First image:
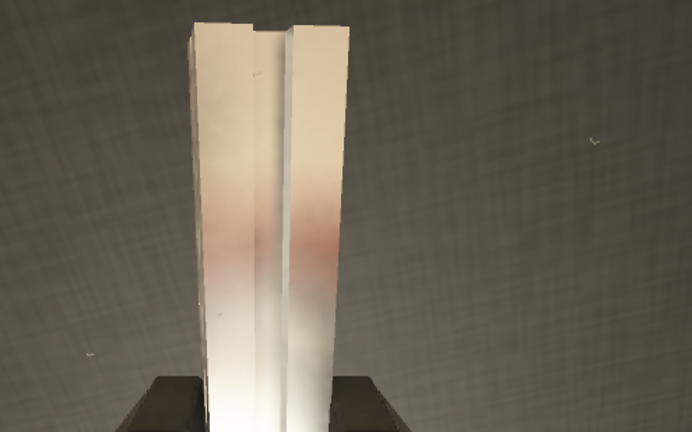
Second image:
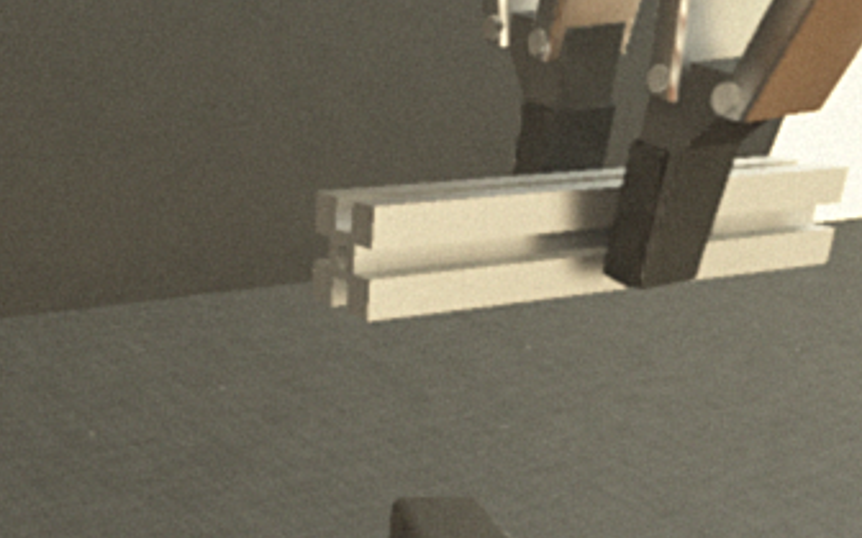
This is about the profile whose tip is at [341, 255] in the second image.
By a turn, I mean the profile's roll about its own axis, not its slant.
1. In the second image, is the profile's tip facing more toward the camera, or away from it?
toward
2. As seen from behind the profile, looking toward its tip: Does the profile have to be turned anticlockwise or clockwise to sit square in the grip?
anticlockwise
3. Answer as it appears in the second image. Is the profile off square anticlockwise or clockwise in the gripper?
anticlockwise
